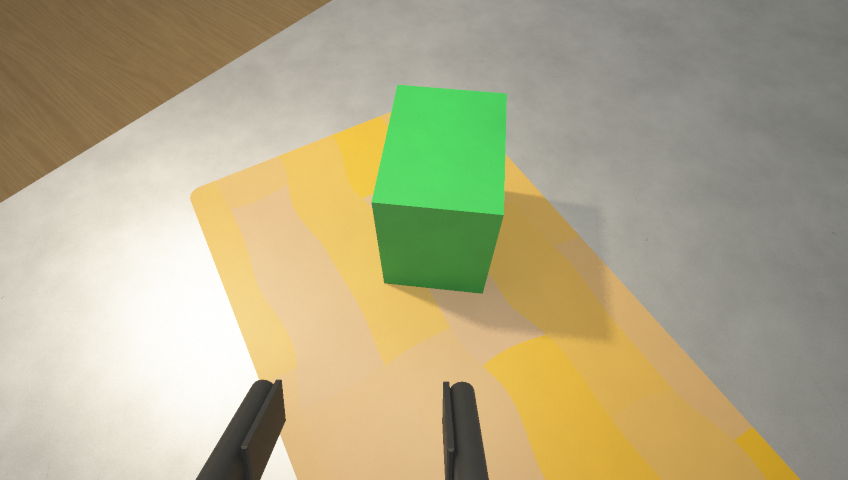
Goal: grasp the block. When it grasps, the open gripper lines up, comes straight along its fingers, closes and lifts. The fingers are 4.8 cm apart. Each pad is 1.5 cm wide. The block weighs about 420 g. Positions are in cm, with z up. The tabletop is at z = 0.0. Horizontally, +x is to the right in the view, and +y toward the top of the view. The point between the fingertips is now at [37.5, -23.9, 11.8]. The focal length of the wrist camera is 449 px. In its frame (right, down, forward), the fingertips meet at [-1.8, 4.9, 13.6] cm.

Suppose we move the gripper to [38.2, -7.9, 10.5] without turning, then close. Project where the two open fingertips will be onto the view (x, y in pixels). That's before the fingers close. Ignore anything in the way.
[356, 84] and [449, 85]

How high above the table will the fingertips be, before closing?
10.5 cm

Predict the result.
The fingers miss it, and close on air.
